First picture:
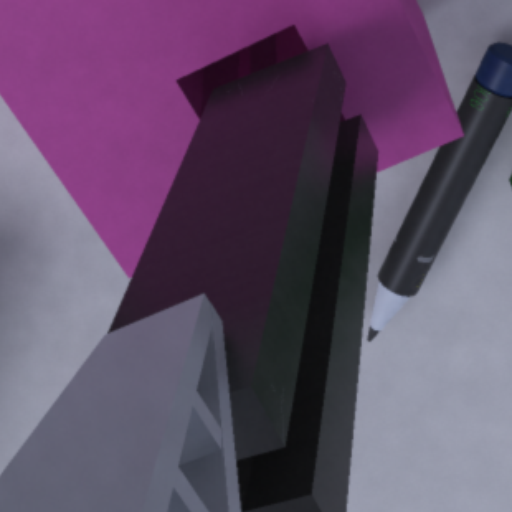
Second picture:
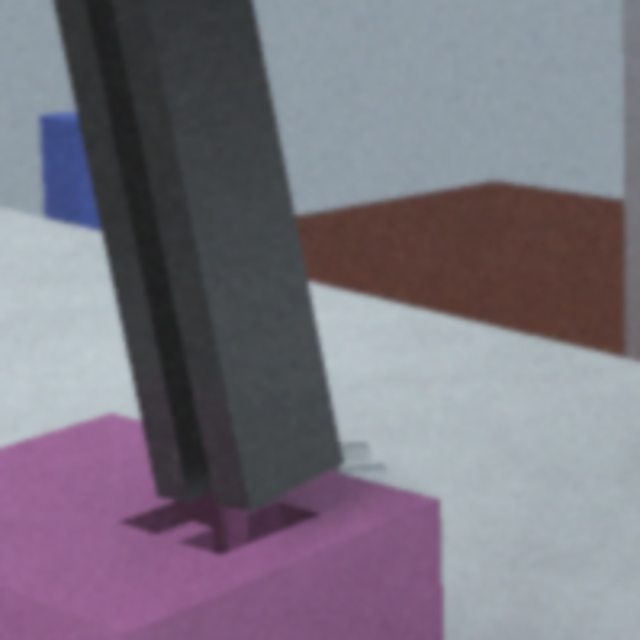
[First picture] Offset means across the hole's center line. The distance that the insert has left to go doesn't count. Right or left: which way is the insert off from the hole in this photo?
It's off to the right.
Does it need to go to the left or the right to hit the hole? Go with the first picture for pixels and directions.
left
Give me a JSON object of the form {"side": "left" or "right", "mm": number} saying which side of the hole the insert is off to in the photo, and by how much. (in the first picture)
{"side": "right", "mm": 6.4}
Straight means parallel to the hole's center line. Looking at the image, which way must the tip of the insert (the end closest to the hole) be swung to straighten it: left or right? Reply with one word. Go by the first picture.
left
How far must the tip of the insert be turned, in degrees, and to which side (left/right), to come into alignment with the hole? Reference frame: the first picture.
8 degrees, left
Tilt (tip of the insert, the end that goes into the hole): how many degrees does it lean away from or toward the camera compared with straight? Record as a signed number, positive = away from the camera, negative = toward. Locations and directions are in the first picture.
4°
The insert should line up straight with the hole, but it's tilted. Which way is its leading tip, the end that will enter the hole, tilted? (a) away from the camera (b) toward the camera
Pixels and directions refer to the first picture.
a
